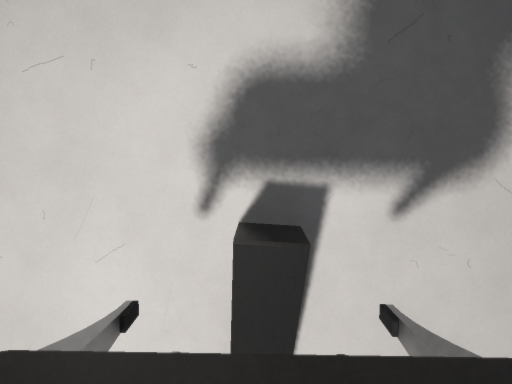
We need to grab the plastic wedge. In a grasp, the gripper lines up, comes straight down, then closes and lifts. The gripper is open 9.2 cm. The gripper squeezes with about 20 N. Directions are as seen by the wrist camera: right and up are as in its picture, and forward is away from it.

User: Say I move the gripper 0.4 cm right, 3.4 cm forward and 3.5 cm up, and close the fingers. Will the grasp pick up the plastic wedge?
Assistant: No
